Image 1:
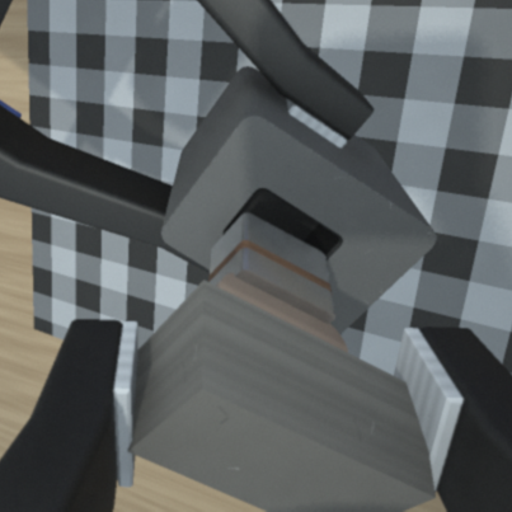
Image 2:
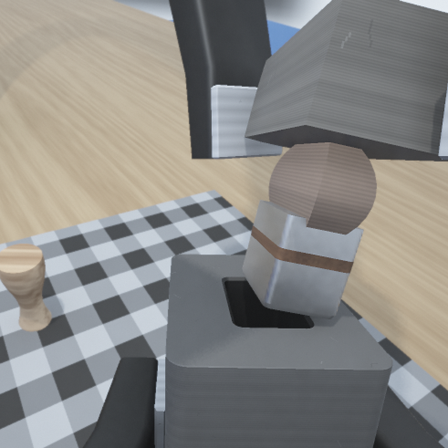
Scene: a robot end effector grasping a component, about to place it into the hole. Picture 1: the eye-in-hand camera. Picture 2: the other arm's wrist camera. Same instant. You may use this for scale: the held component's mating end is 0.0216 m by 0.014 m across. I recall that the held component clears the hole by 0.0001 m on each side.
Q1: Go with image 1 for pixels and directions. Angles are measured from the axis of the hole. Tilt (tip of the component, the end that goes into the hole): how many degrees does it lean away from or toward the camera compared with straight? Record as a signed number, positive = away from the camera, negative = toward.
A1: -11.4°
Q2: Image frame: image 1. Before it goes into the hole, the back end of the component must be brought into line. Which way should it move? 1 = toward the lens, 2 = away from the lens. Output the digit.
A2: 1
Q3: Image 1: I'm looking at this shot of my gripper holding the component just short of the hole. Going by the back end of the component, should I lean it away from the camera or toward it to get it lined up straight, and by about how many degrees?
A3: Toward the camera, 11.4°
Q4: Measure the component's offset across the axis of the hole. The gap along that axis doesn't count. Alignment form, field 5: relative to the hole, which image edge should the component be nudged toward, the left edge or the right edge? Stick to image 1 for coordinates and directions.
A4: Right edge
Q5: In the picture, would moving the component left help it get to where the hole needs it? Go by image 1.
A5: No
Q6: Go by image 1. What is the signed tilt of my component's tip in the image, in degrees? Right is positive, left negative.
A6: 3.5°
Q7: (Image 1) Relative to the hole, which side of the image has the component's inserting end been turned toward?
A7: Right
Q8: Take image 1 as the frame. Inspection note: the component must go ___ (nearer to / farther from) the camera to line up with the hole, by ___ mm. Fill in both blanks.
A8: Nearer to, 1.6 mm
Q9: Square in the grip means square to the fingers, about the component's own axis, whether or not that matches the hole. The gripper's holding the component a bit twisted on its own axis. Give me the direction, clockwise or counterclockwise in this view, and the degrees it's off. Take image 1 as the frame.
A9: Clockwise, 29.1°
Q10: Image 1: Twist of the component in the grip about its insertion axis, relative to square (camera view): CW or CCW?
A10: CW
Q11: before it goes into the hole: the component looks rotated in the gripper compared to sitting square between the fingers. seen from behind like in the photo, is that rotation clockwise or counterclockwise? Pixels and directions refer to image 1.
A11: clockwise
